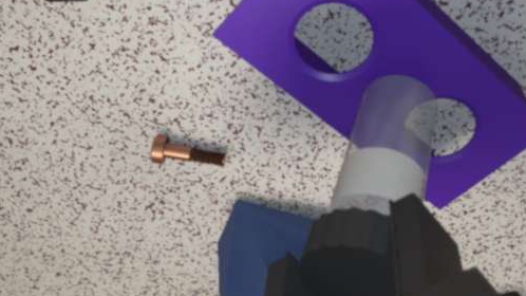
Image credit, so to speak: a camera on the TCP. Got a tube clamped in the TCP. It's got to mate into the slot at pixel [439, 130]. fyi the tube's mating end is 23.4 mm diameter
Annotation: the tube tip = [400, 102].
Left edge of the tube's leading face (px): [367, 103]
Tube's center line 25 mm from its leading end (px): [387, 160]
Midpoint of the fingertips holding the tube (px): [361, 251]
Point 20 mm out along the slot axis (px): [448, 169]
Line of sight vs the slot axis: 36°
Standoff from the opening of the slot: 4.4 mm
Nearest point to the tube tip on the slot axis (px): [441, 138]
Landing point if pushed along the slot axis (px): [399, 95]
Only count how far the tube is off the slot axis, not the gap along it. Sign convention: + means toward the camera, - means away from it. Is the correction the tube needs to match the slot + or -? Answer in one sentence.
The correction is -.
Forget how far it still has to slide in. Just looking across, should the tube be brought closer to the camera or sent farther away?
farther away
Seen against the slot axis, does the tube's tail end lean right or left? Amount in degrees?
Left, 14°
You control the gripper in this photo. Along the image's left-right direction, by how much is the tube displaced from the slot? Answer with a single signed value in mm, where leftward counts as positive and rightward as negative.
+10.7 mm
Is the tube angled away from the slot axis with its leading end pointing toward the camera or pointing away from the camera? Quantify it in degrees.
Toward, 6°
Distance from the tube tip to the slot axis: 19.8 mm
